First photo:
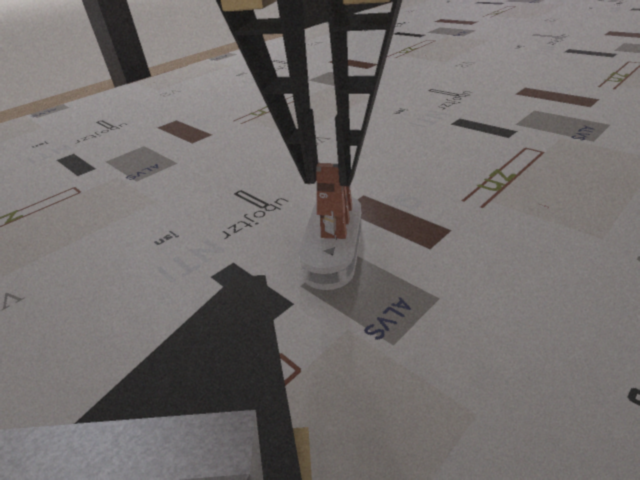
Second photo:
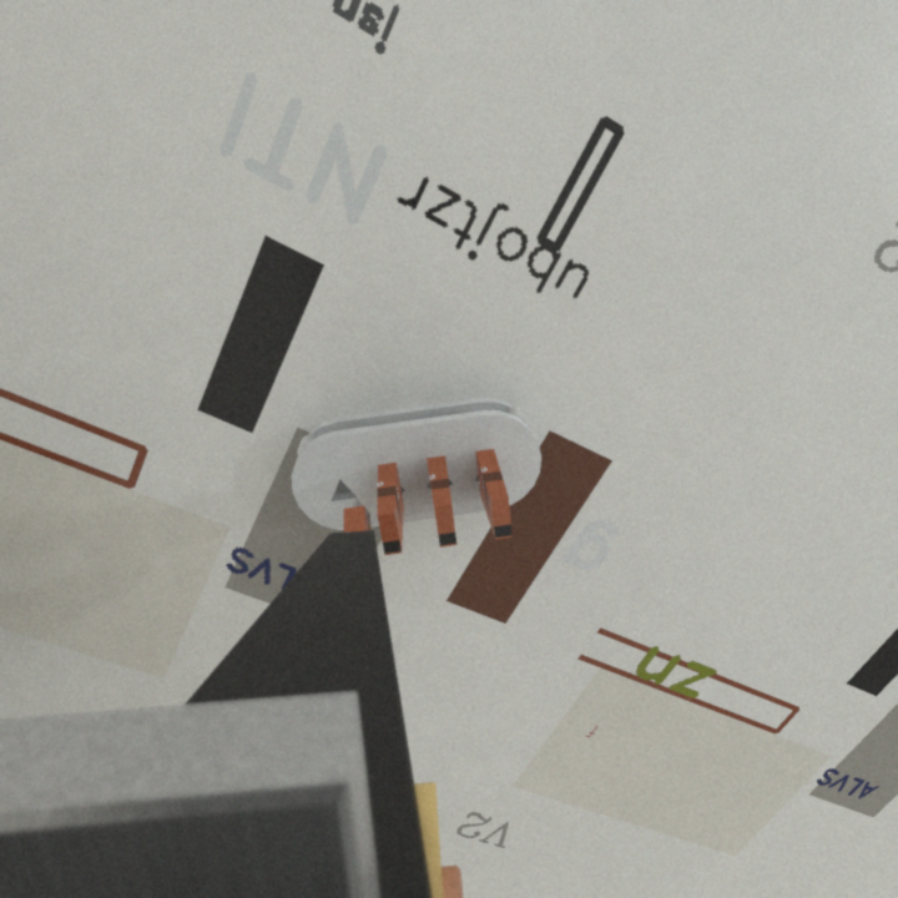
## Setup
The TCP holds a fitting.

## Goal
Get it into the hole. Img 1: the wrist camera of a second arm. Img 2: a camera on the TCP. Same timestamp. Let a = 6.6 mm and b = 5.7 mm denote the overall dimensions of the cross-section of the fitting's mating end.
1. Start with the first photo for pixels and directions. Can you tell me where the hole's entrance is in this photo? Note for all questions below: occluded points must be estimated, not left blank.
(330, 251)

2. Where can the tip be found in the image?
(331, 231)

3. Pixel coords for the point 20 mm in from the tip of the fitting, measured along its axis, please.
(330, 200)

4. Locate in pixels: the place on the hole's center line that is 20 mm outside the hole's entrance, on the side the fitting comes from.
(327, 222)

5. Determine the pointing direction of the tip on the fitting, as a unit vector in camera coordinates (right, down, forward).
[0.05, 0.82, 0.56]

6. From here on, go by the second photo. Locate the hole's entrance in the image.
(342, 492)

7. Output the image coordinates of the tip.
(358, 508)

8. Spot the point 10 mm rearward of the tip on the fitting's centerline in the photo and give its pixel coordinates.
(358, 526)

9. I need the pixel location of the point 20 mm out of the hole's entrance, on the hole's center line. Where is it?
(336, 525)

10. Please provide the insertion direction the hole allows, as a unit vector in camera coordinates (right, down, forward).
[-0.08, -0.38, 0.92]

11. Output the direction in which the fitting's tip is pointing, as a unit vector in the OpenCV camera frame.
[-0.14, -0.40, 0.90]

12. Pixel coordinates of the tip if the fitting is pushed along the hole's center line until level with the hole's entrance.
(360, 493)

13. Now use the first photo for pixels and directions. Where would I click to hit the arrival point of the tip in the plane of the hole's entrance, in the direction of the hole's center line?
(332, 245)

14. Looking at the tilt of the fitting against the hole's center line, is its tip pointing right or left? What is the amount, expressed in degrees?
3° left

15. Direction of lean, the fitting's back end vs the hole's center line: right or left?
right

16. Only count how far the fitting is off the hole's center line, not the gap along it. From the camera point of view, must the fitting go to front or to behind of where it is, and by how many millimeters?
To front, 4.8 mm

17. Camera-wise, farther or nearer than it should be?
Farther

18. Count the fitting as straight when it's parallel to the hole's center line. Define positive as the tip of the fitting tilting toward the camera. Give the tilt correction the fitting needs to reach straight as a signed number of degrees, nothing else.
-3

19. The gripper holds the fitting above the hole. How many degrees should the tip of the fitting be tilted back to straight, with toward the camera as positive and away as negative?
-3°
